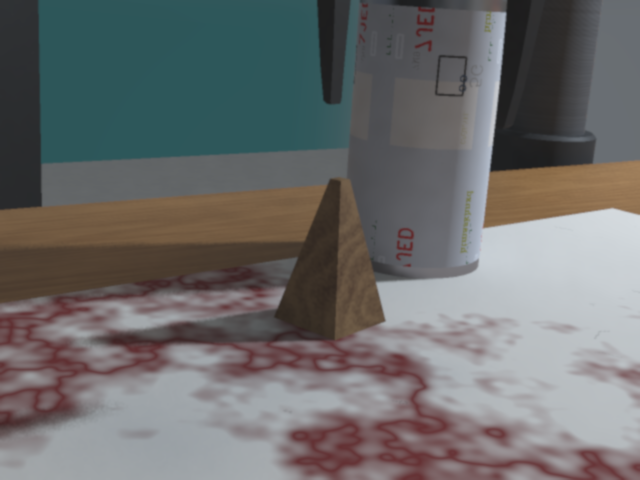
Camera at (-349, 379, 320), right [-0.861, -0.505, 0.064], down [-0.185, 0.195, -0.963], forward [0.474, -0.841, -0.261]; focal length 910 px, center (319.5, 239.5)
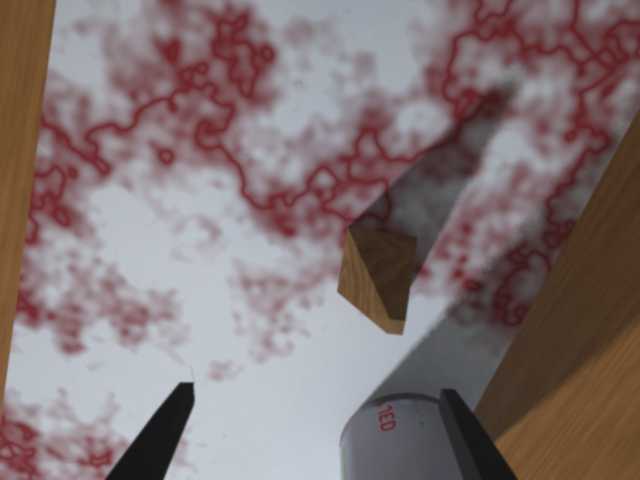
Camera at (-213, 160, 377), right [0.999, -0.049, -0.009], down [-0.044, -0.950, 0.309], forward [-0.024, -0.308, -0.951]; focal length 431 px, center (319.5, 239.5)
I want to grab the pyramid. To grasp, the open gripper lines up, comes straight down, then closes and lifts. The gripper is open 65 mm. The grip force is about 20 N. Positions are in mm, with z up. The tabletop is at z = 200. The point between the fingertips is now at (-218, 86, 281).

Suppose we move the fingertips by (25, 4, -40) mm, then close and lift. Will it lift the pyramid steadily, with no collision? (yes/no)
yes
